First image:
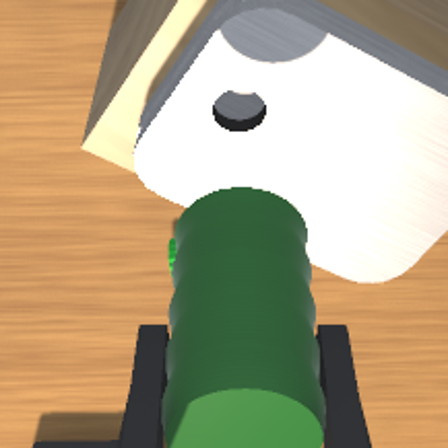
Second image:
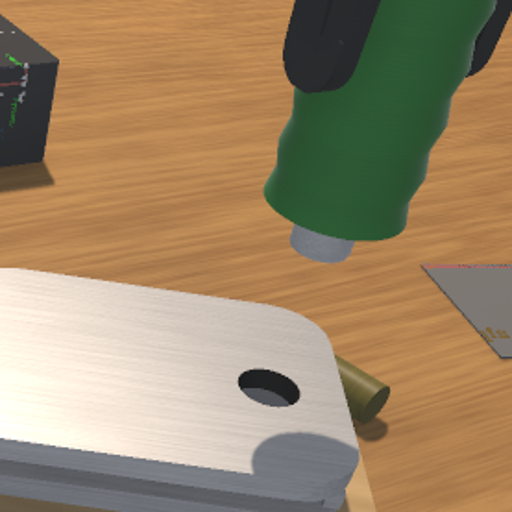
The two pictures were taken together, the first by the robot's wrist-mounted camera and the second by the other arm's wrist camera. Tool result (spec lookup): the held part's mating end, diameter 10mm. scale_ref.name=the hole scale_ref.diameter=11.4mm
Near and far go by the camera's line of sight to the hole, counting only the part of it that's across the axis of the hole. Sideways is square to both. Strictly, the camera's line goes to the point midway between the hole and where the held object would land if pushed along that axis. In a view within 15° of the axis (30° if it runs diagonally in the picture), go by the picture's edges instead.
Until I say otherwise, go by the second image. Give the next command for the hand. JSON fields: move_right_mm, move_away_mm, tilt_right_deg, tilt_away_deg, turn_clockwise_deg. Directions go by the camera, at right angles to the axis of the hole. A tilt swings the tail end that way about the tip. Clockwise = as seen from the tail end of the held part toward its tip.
{"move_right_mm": 0.0, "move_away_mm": 0.0, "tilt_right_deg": 0, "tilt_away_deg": 0, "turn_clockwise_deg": 0}
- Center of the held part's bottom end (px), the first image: (240, 206)
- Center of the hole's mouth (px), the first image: (239, 110)
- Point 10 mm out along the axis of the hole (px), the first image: (239, 141)
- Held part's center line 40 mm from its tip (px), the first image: (243, 409)
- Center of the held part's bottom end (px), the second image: (319, 247)
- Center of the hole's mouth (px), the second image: (269, 387)
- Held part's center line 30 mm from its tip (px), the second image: (384, 64)
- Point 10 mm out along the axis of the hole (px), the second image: (285, 341)
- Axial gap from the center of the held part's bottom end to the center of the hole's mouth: 28.4 mm
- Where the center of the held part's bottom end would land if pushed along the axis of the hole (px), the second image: (269, 387)
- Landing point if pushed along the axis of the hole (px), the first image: (239, 110)
